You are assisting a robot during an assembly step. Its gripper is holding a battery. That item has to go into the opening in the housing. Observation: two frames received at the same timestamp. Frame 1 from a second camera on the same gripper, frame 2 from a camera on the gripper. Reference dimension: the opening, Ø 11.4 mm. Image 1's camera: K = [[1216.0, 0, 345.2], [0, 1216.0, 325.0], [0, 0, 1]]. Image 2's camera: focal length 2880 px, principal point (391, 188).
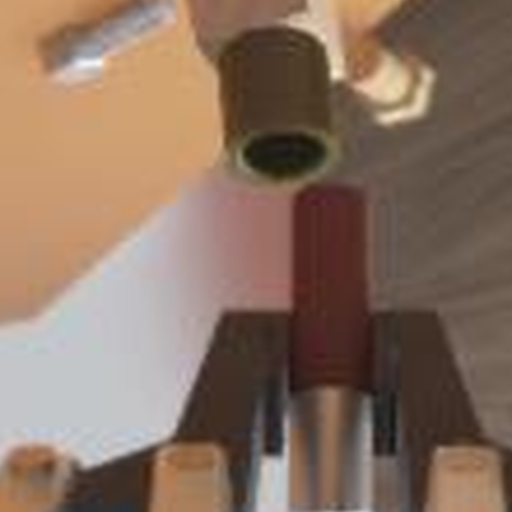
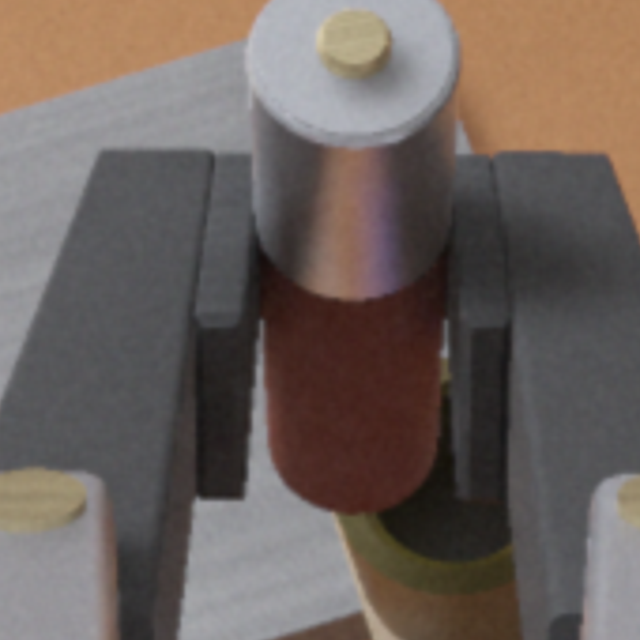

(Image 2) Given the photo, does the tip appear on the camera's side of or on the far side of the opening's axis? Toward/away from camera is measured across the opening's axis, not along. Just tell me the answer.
Far side
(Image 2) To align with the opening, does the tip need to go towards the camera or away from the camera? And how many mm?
Towards, 1.5 mm
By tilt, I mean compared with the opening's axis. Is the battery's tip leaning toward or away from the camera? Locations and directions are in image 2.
It's leaning toward the camera.
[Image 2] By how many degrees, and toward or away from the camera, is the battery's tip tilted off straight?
4 degrees, toward the camera.
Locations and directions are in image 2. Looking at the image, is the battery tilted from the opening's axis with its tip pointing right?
No
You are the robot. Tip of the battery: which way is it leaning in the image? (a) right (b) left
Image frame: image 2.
b
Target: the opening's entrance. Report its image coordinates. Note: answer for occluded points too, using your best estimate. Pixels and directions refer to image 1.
(282, 156)
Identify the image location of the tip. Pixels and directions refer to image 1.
(330, 197)
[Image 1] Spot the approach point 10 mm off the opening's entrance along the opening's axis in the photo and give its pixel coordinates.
(289, 220)
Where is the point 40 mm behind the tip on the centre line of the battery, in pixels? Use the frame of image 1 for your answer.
(328, 489)
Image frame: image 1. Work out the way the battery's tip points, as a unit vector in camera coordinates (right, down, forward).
[0.00, -0.95, 0.30]
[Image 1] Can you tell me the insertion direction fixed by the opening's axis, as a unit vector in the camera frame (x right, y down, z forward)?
[-0.11, -0.91, 0.39]
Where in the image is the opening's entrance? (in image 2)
(455, 473)
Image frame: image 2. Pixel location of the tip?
(352, 439)
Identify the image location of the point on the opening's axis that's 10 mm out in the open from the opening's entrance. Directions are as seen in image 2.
(443, 420)
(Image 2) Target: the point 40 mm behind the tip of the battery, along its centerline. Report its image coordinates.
(354, 95)
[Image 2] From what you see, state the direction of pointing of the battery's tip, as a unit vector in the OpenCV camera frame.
[-0.01, 0.50, 0.86]
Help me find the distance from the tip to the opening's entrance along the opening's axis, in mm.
6.9 mm
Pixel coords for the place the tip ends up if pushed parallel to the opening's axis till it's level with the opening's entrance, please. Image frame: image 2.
(363, 476)
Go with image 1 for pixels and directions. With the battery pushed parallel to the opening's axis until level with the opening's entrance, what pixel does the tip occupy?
(325, 153)
